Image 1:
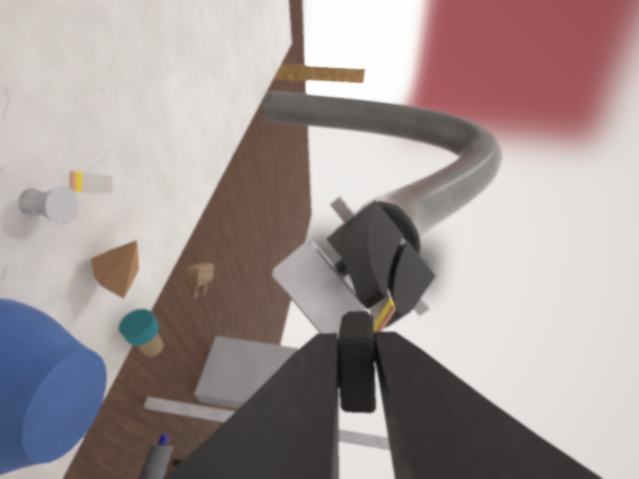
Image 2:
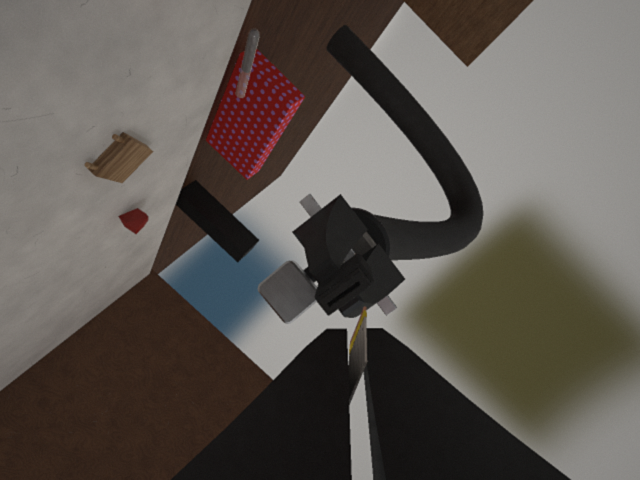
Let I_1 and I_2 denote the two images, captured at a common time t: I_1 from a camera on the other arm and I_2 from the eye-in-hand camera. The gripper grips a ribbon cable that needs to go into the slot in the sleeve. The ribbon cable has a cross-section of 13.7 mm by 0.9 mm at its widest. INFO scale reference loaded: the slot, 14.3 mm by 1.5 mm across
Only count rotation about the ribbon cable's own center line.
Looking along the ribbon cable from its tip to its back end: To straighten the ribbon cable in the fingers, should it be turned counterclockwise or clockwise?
Clockwise
